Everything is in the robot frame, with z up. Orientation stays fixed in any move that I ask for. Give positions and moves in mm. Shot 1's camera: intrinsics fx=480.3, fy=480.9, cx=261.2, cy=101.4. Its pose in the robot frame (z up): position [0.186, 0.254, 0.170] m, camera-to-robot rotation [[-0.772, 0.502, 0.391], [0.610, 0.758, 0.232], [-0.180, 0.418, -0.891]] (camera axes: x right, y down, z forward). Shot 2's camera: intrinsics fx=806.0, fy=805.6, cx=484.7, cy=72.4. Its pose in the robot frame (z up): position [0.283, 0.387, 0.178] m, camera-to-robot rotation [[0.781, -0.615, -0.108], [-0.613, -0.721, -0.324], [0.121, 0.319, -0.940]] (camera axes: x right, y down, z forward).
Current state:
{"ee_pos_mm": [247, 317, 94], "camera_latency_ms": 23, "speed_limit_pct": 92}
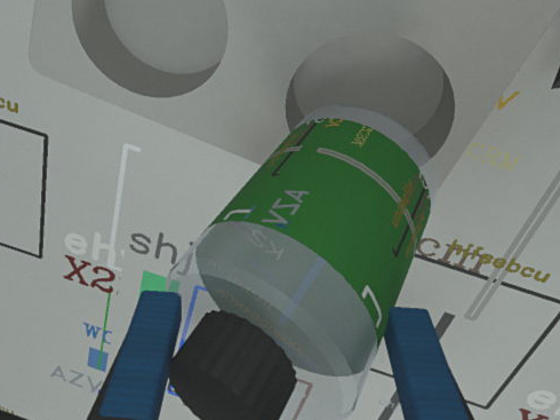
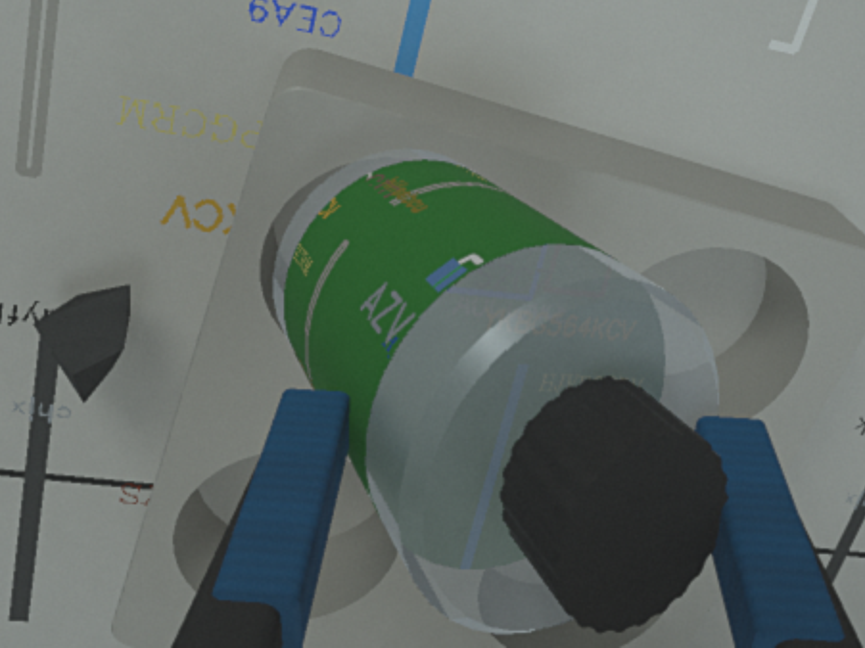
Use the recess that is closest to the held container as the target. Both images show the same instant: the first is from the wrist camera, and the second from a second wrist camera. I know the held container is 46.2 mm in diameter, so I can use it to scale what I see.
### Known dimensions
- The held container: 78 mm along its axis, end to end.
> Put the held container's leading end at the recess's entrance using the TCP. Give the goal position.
[239, 309, 79]

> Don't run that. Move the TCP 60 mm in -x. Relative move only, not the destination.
[-60, 0, 0]
